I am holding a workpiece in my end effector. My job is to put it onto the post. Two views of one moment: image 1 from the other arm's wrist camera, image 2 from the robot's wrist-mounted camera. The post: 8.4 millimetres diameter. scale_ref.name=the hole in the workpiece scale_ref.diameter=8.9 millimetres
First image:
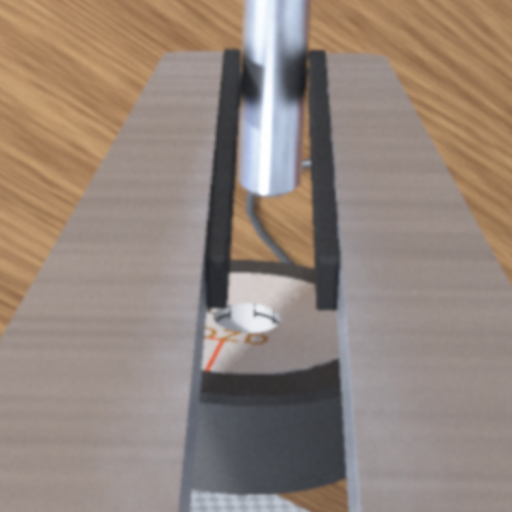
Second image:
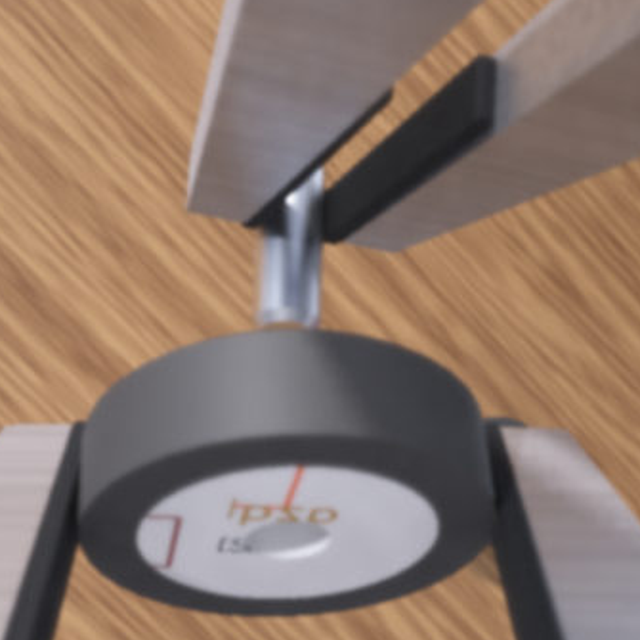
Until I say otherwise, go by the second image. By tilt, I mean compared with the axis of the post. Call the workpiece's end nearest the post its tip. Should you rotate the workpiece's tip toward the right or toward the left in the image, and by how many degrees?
Toward the right, 4°

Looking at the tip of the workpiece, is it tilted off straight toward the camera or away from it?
Away

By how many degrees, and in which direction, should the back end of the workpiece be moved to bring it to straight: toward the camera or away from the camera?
11°, away from the camera

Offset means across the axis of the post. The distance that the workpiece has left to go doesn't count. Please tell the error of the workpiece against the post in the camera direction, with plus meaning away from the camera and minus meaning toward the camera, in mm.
-7 mm

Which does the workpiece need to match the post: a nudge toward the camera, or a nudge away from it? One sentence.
It needs a nudge away from the camera.

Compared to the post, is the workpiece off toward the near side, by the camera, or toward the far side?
Toward the near side, 7 mm.
